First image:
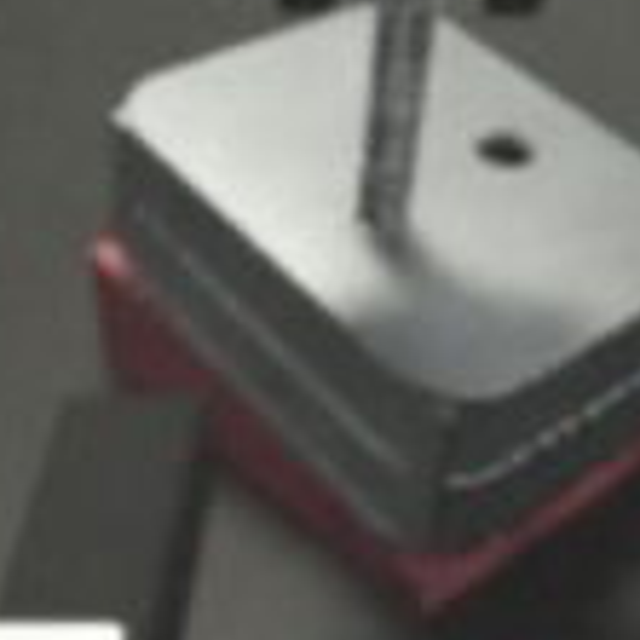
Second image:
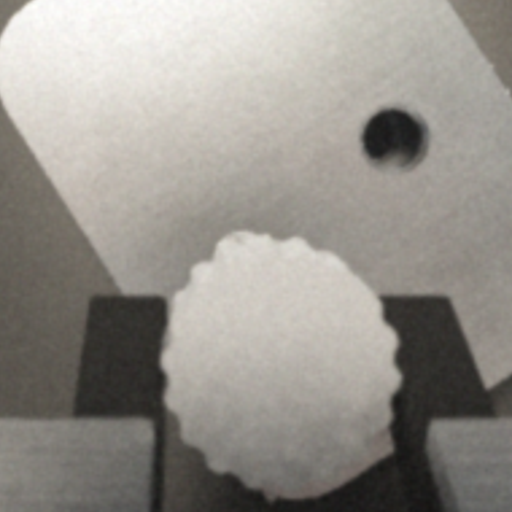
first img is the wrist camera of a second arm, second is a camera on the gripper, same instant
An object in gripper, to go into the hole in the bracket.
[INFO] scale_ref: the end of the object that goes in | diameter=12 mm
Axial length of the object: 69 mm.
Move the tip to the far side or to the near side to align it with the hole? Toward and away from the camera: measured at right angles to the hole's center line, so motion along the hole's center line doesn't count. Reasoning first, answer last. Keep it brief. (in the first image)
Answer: The first image: tip at [380, 216], hole at [505, 148]
The second image: tip at [242, 259], hole at [394, 138]
Let g be the gap along the axis, d the offset away from the first image's camera, and s the offset to the right in the first image
s ≈ -24.1 mm
In the first image it looks -18.3 mm out along the axis: 0.82 g + 0.58 d + 0.03 s = -18.3
In the second image it looks 29.6 mm across the axis (down is positive): -1.0 d + 0.09 s = 29.6
Solving: g = 1.0 mm, d = -31.8 mm
=> Far side
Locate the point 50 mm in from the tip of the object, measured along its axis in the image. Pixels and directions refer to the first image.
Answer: [407, 8]
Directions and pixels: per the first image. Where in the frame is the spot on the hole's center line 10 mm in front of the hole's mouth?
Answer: [511, 111]
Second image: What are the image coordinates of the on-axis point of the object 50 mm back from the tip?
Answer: [266, 326]
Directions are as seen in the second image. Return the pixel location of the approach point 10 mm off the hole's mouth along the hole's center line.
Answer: [407, 140]
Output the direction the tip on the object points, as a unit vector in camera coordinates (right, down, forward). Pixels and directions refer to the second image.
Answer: [0.00, 0.03, 1.00]
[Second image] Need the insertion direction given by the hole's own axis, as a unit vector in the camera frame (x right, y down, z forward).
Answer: [0.00, 0.03, 1.00]
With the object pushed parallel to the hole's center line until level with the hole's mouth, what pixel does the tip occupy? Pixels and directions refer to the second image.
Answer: [242, 258]
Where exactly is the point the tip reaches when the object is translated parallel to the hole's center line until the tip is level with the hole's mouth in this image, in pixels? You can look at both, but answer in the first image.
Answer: [379, 220]
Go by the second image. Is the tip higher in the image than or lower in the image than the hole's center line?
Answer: Lower
